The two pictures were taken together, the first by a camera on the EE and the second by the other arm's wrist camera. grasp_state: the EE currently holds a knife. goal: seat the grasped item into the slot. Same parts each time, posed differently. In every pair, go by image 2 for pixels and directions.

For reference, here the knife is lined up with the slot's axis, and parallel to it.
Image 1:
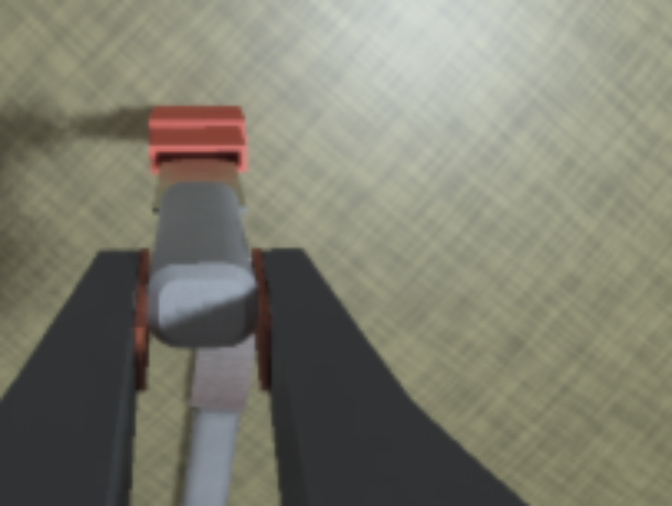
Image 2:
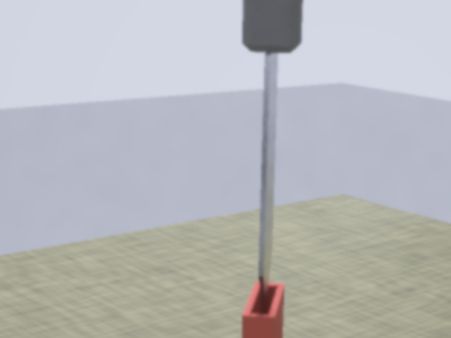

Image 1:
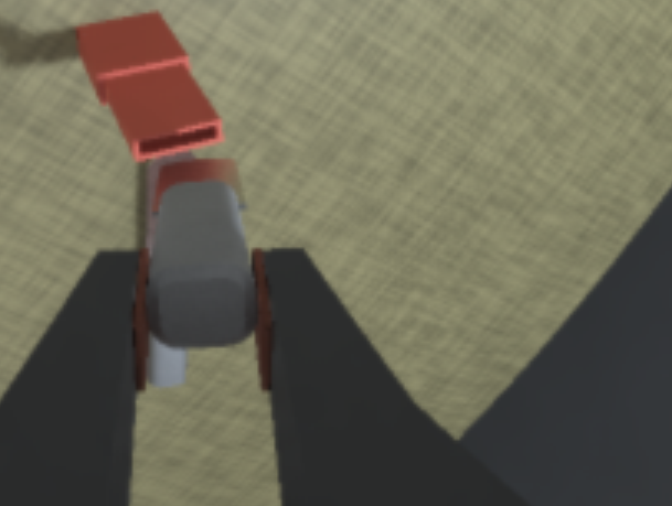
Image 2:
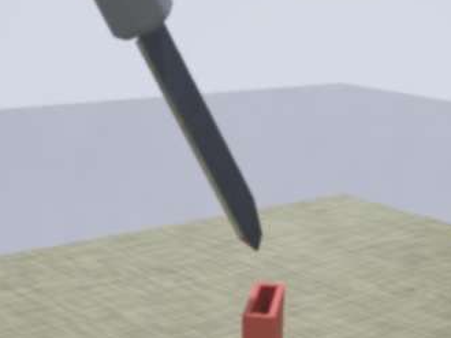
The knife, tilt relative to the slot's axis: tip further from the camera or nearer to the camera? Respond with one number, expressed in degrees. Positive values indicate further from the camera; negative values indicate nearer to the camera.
12
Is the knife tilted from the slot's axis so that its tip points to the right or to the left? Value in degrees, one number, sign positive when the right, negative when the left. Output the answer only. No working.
26
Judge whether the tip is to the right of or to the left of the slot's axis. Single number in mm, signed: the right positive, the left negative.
-1.7
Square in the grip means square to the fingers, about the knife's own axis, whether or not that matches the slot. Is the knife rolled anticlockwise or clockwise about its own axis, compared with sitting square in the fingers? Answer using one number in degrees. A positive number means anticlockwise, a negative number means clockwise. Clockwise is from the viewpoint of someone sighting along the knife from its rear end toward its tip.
5
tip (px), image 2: (259, 242)
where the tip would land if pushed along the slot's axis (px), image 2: (257, 296)

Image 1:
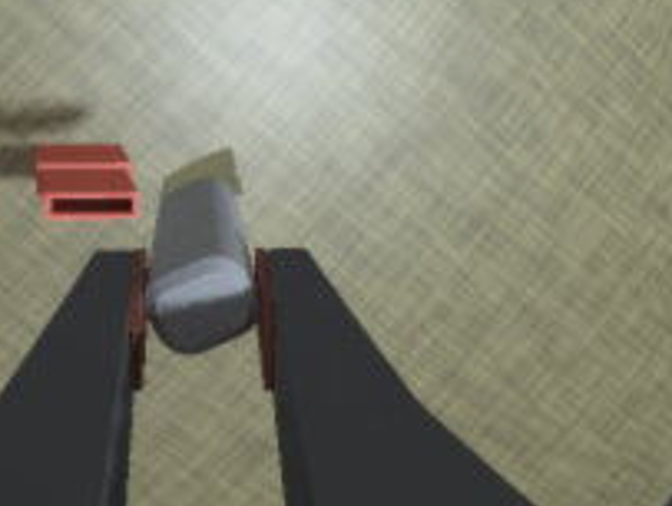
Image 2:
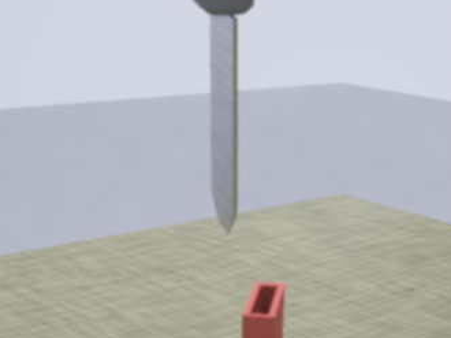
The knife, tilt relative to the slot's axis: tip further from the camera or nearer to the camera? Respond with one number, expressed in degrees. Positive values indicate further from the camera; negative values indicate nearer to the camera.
9
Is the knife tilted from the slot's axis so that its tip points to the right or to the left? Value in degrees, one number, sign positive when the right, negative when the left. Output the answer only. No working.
1
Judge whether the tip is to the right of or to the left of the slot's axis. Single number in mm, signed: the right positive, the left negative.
-11.7
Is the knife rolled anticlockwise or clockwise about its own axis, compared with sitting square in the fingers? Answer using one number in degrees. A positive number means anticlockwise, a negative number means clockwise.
26
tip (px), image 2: (223, 227)
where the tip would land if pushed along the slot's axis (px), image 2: (223, 263)
